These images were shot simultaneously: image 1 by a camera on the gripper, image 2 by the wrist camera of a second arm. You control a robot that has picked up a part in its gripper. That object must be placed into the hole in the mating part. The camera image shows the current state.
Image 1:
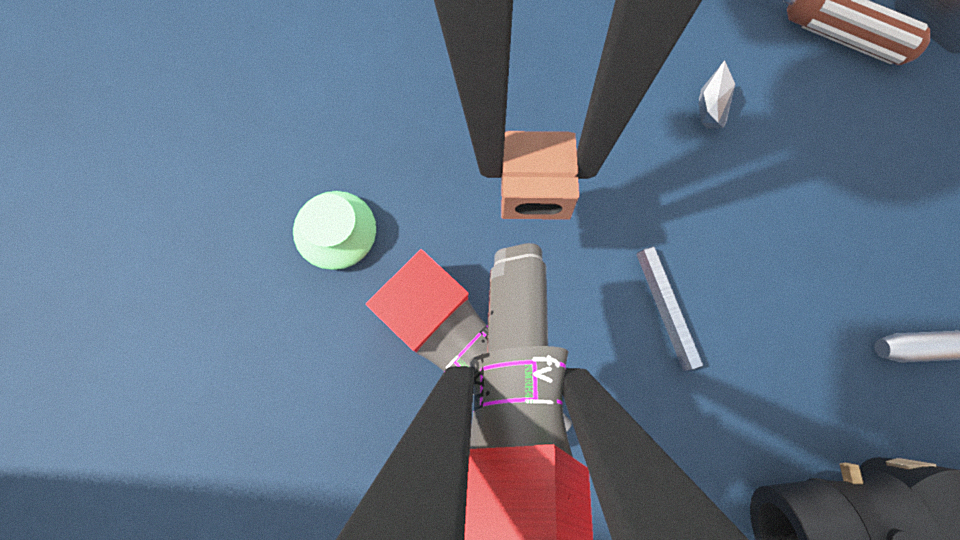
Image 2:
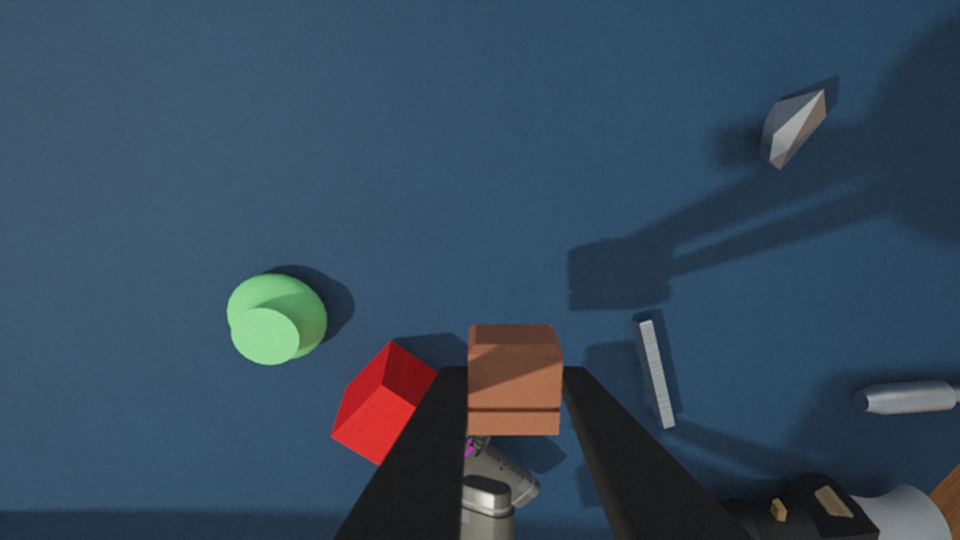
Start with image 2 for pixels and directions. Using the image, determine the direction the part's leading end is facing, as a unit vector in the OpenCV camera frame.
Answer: [0.03, -0.99, -0.11]
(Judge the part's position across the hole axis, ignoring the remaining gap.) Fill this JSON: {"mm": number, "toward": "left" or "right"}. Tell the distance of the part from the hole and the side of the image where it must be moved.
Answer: {"mm": 6.5, "toward": "right"}
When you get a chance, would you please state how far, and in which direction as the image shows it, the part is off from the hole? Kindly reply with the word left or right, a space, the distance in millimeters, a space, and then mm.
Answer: left 6.5 mm
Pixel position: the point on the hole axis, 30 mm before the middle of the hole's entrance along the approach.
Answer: x=509, y=510
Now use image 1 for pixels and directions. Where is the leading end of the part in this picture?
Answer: x=518, y=252
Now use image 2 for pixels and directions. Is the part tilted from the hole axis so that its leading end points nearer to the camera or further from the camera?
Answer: Further
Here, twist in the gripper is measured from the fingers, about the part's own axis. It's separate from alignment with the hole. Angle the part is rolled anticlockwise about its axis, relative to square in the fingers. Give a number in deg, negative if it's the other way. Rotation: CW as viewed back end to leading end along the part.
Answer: 26
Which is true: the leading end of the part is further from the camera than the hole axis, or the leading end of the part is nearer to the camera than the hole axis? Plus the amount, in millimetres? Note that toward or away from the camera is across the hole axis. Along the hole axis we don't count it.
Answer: Nearer, 5.5 mm
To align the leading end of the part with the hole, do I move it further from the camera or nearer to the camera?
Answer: Further
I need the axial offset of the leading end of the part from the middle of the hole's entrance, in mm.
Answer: 16.5 mm
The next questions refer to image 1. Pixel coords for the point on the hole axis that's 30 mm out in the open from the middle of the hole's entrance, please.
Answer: x=541, y=303
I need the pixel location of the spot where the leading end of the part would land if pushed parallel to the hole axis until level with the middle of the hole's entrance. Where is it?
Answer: x=517, y=200
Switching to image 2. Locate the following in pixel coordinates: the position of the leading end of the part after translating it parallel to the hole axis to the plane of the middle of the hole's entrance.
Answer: x=486, y=430
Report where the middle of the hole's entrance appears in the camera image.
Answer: x=511, y=418
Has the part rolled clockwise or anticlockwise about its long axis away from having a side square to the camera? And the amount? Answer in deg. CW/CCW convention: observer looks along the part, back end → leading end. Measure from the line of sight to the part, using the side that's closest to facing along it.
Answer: Anticlockwise, 24°
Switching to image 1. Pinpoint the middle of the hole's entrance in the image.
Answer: x=538, y=209
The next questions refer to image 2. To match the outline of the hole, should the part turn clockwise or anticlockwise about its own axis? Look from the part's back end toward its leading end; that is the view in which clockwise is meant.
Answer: Clockwise
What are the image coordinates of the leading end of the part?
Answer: x=485, y=484
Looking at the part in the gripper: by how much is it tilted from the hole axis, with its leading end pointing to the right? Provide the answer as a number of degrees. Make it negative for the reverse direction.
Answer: 1
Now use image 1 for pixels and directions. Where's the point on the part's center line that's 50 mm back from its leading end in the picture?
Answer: x=516, y=430
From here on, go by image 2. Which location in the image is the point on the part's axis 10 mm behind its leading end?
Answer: x=484, y=520
